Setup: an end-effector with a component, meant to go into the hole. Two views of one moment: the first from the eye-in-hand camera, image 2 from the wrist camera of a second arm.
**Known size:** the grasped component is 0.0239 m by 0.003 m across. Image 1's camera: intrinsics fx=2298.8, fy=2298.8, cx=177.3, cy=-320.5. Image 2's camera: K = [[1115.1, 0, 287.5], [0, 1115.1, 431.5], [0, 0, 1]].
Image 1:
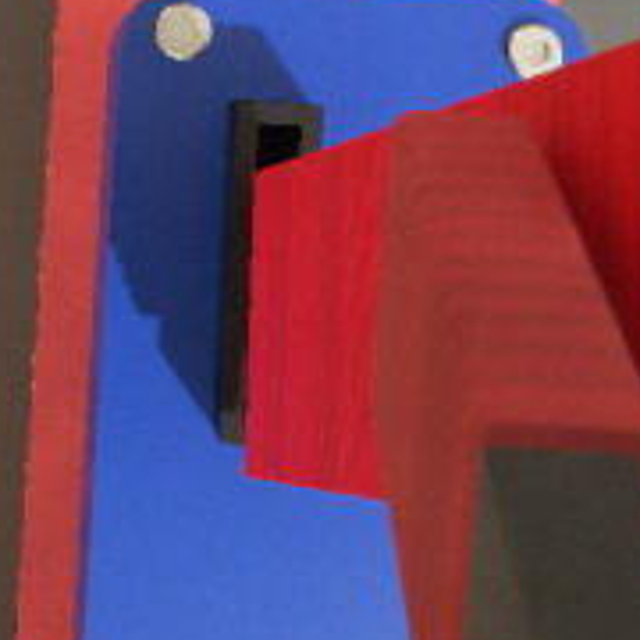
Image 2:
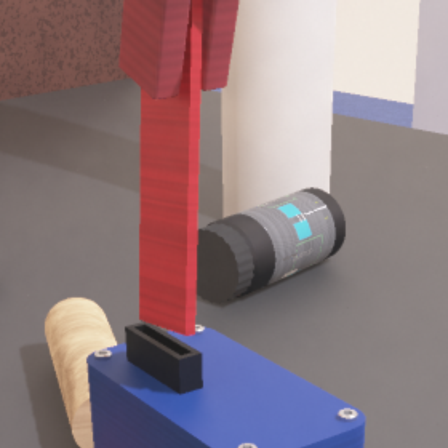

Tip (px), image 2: x=166, y=327
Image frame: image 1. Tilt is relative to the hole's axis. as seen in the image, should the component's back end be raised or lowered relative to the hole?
it should be lowered.
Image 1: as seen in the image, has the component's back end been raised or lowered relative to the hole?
it's been raised.
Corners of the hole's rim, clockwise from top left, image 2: x=133, y=327, x=145, y=324, x=192, y=352, x=180, y=355
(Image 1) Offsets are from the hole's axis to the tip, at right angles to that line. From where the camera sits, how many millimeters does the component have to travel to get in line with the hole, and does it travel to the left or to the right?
1 mm, to the right
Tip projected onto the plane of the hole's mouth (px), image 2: x=166, y=344
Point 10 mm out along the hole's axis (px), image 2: x=160, y=305
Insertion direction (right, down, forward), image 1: [-0.06, 0.17, 0.98]
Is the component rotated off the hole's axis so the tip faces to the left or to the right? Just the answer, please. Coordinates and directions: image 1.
Left
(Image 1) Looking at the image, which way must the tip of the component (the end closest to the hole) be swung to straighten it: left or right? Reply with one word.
right
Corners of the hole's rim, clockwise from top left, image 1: x=258, y=123, x=302, y=125, x=287, y=425, x=243, y=423
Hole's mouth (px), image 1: x=272, y=272
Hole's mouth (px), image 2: x=162, y=339
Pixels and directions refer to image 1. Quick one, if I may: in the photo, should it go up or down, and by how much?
Up, 4 mm
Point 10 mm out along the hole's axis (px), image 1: x=284, y=283
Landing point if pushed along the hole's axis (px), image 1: x=261, y=316
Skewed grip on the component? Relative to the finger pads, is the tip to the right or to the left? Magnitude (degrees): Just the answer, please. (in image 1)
11° left
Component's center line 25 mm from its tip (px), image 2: x=167, y=233
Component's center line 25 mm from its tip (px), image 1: x=351, y=315
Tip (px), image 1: x=266, y=323
